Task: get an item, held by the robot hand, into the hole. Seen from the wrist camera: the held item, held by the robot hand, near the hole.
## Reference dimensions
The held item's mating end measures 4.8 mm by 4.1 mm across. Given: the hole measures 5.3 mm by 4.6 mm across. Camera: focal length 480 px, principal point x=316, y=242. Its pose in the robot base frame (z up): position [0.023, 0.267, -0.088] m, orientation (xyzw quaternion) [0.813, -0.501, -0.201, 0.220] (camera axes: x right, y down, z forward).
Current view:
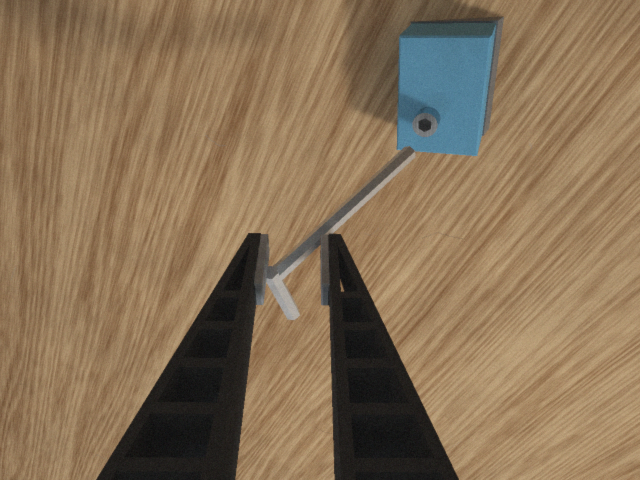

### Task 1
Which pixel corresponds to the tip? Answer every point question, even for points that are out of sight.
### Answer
x=410, y=151
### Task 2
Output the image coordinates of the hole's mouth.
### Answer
x=424, y=125
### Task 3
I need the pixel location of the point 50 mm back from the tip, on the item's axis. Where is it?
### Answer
x=298, y=253
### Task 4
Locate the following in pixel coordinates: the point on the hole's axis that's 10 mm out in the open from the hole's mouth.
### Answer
x=419, y=135
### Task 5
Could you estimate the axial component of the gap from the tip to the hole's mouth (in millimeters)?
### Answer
25.3 mm
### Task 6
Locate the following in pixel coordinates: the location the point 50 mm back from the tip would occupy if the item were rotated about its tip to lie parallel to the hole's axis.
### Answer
x=368, y=234
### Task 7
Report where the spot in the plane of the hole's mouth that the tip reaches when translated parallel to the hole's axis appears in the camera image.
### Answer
x=424, y=123
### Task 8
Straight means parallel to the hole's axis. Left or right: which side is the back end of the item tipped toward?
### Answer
Left
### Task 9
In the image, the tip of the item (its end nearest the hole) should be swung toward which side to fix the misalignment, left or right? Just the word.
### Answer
left
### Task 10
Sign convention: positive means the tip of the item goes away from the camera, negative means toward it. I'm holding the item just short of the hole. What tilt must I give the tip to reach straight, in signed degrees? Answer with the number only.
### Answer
30
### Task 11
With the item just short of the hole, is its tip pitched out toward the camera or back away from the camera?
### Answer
Out toward the camera
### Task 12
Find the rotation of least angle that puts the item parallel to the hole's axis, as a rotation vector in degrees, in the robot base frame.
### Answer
[16, 30, -5]
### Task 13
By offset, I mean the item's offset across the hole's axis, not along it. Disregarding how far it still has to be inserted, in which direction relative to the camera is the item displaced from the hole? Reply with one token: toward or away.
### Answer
toward
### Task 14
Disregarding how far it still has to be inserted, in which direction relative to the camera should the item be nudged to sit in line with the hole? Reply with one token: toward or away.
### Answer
away
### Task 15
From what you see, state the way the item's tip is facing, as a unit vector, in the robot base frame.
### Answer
[0.60, -0.42, -0.68]
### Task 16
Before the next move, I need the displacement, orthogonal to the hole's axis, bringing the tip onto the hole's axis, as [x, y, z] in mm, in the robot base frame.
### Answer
[-0.6, -0.3, 0.0]
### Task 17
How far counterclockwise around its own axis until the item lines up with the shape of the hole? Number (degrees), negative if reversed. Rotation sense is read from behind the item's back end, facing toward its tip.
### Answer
2
